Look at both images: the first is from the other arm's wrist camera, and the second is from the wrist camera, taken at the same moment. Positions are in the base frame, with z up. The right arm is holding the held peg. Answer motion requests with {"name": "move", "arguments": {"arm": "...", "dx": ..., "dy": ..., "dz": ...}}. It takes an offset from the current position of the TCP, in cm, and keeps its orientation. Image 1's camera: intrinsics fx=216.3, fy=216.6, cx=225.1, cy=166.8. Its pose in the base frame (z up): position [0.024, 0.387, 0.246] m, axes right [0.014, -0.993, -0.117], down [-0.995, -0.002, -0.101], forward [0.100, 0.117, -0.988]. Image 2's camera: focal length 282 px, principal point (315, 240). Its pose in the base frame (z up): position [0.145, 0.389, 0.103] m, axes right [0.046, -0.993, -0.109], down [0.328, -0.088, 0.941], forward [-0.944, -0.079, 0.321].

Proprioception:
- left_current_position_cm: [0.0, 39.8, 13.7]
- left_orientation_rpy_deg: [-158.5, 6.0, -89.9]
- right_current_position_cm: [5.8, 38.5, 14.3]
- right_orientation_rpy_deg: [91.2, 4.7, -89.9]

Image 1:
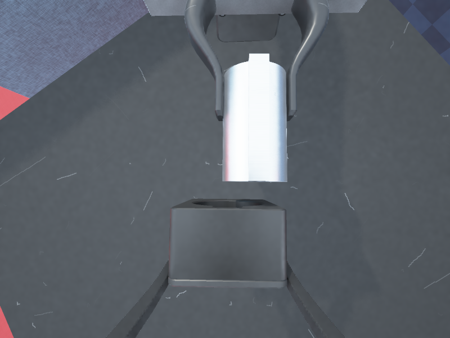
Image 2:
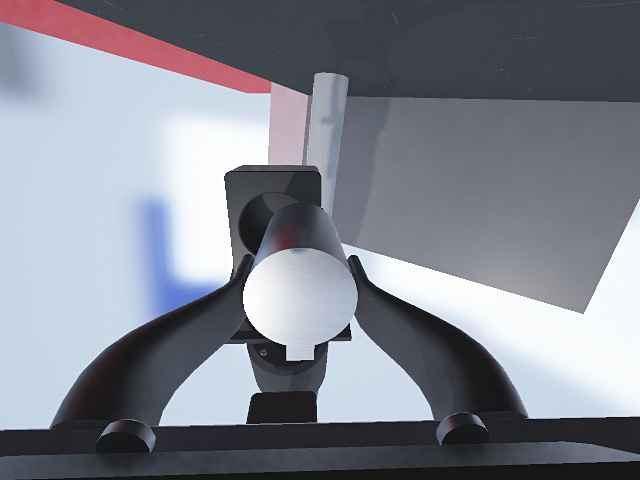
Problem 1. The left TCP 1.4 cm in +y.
{"name": "move", "arguments": {"arm": "left", "dx": 0.0, "dy": 1.4, "dz": 0.0}}
